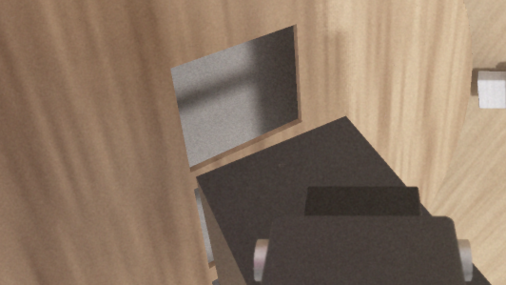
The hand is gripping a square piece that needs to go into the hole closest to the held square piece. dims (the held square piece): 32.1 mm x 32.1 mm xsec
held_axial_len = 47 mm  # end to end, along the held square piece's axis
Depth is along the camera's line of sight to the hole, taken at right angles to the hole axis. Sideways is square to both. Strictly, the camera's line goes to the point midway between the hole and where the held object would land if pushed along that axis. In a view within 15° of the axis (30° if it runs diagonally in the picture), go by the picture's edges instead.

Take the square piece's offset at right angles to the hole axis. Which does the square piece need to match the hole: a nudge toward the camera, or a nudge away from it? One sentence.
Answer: It needs a nudge toward the camera.
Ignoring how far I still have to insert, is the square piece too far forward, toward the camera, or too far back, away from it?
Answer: It's too far back.
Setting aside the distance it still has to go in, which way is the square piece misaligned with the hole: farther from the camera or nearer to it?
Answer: Farther
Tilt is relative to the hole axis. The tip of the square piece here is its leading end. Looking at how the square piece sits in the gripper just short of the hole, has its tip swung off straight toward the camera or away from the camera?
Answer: Its tip has swung 2° away from the camera.
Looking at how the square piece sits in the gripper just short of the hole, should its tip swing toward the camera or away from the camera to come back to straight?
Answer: Its tip should swing 2° toward the camera.
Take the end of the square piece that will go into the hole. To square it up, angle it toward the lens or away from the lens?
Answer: Toward the lens
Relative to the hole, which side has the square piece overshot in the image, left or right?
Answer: Left
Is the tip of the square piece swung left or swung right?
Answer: It's swung right.
